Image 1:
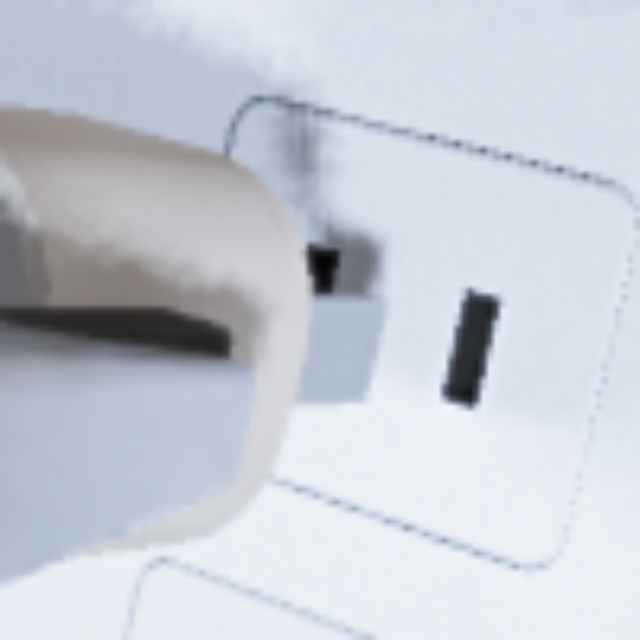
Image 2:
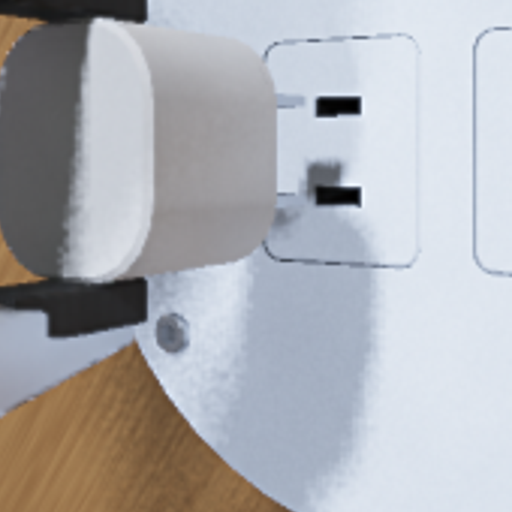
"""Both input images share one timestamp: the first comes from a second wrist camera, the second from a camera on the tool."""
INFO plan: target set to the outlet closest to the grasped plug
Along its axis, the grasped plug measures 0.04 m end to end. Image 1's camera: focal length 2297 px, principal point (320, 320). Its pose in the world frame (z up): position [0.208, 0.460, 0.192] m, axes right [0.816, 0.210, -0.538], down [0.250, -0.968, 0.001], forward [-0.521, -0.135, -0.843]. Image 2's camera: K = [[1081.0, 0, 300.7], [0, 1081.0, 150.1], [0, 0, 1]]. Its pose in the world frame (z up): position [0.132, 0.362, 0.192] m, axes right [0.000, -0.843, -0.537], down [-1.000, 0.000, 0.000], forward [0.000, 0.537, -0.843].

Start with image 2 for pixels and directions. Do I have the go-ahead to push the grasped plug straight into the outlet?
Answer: Yes. It's lined up and straight, so guide it straight in.
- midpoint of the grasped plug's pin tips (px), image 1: (286, 323)
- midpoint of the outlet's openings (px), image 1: (389, 325)
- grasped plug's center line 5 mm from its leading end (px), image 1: (240, 323)
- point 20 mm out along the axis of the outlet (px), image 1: (217, 326)
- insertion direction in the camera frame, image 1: [0.54, 0.00, 0.84]
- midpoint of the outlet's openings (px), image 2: (337, 151)
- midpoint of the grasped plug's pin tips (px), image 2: (287, 150)
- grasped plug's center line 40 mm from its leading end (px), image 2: (68, 150)
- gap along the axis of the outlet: 12.8 mm
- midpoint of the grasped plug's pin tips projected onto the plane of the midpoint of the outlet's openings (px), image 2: (336, 150)
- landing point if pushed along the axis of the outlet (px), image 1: (392, 322)
